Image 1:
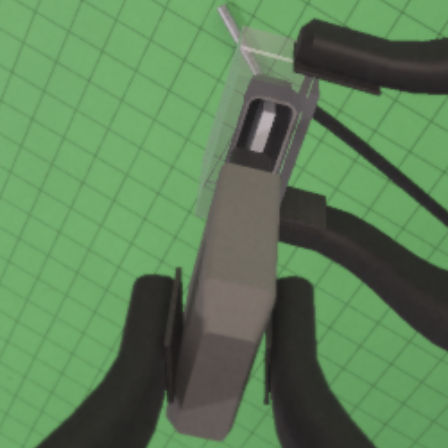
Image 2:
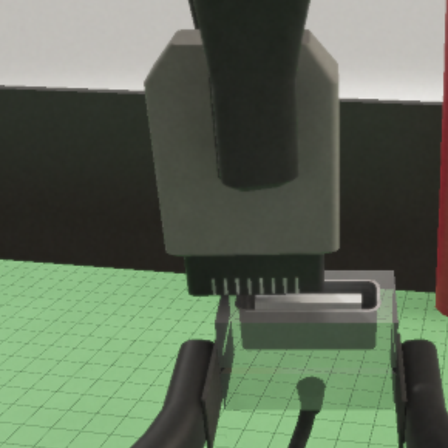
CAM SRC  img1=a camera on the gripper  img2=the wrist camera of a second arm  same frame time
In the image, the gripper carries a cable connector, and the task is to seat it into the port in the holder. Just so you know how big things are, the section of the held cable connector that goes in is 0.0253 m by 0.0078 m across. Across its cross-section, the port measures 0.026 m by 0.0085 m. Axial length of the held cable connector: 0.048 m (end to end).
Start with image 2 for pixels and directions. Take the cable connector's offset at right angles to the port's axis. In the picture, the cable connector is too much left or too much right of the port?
Too much left
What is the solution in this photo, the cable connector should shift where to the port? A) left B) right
B
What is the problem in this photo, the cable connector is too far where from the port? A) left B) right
A
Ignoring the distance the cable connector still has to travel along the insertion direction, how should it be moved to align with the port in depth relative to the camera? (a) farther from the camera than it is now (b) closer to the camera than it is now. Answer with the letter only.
b
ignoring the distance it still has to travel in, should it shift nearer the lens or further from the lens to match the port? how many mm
nearer the lens, 1.8 mm
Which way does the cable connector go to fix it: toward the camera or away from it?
Toward the camera, 1.8 mm.
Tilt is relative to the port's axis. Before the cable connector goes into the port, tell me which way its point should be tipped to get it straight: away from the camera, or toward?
Away
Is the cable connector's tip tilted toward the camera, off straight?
Yes.
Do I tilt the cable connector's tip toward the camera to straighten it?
No.
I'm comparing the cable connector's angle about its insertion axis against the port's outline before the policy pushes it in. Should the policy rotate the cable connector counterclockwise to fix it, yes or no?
No.
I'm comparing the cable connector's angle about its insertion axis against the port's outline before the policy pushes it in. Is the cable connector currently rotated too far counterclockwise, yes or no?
Yes.
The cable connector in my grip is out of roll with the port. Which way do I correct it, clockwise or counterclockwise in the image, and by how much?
Clockwise, by 2°.
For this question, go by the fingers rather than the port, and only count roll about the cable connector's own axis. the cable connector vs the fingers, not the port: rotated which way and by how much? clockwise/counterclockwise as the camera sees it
clockwise, 13°
